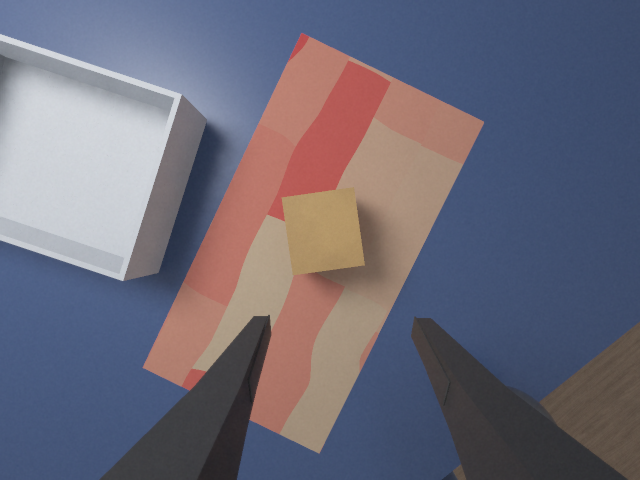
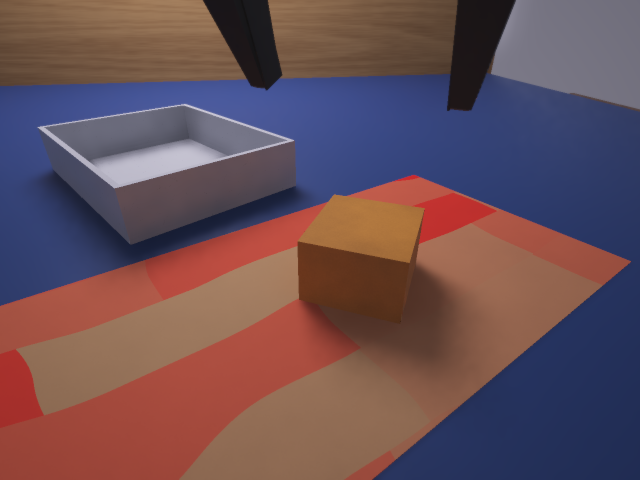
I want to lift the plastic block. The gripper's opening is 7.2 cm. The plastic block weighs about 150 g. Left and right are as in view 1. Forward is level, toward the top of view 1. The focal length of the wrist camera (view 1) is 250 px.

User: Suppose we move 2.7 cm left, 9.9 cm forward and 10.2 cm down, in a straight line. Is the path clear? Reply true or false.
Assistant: false

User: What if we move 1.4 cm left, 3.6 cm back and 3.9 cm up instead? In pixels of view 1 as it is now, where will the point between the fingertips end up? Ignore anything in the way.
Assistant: [309, 464]

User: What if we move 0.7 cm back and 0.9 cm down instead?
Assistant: [340, 332]

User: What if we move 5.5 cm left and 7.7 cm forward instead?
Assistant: [232, 173]

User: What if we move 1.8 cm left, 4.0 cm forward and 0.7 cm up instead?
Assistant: [305, 247]

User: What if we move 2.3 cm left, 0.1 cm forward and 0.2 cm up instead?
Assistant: [295, 325]

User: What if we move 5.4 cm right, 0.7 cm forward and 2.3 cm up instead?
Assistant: [476, 330]

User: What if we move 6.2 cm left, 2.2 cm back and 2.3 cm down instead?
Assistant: [235, 347]

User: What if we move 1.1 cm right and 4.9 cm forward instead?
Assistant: [364, 229]
